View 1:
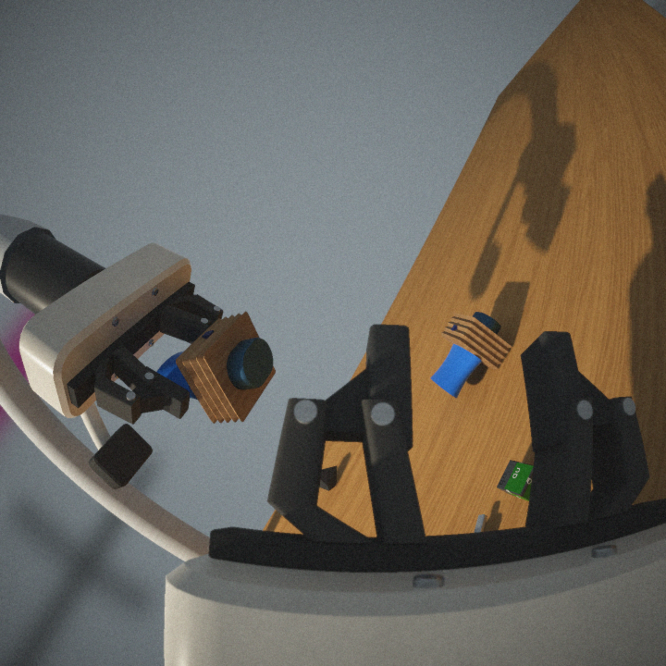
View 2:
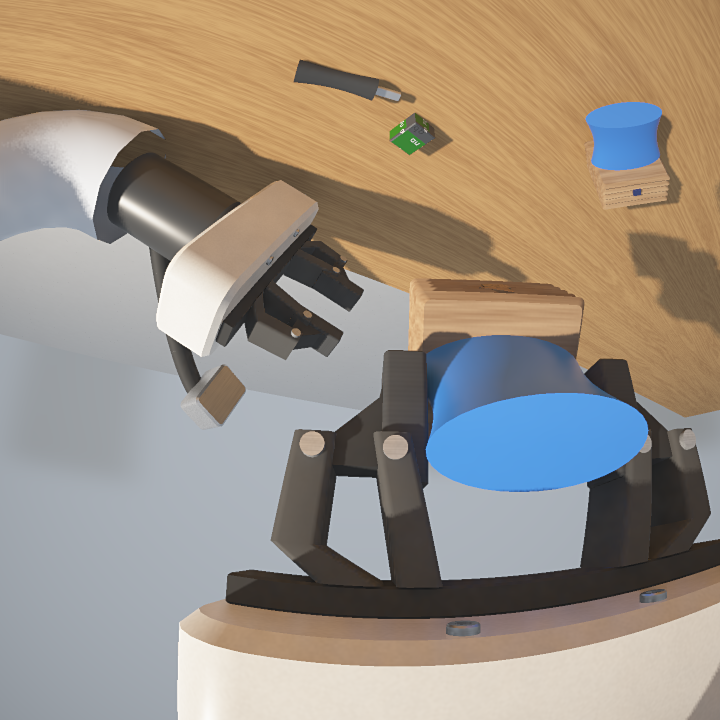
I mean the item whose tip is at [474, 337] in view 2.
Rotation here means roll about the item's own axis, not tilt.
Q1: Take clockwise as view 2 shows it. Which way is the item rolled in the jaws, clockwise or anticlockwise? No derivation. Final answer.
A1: Anticlockwise
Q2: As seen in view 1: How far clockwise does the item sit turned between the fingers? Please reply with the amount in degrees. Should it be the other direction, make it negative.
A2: +2
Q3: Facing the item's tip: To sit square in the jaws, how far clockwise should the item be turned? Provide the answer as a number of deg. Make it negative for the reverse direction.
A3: -2
